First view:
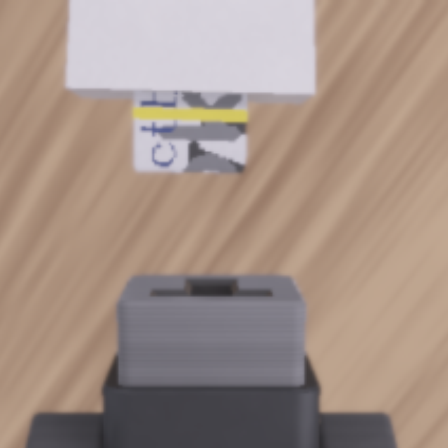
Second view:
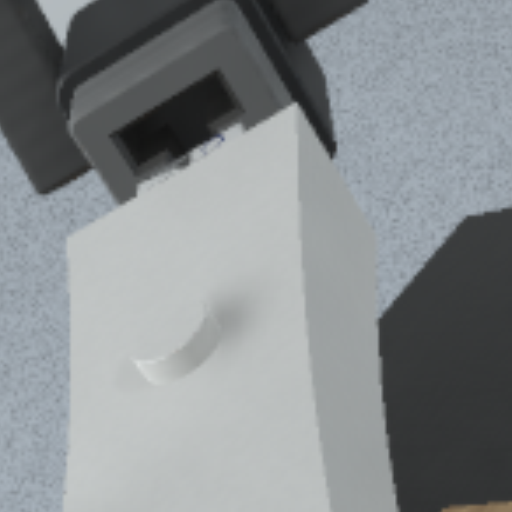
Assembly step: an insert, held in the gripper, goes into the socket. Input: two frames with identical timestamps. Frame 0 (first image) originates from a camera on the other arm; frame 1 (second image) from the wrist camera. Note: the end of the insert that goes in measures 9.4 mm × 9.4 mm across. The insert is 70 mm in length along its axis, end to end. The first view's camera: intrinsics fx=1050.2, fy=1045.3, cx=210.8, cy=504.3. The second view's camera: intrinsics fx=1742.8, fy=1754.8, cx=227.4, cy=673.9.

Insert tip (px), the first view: (190, 172)

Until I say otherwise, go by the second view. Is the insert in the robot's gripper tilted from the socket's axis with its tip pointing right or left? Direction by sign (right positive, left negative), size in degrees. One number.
0
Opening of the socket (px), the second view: (197, 156)
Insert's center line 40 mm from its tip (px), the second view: (229, 493)
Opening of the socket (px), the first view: (211, 287)
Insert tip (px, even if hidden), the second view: (220, 198)
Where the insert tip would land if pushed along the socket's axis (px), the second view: (219, 149)
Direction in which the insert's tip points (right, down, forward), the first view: [-0.02, 0.95, 0.30]

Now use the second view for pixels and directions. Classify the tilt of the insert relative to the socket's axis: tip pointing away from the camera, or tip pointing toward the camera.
Toward
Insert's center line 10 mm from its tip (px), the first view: (192, 50)
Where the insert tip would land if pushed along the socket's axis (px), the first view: (190, 286)
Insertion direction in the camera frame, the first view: [0.00, 0.94, 0.35]
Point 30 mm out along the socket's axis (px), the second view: (196, 321)
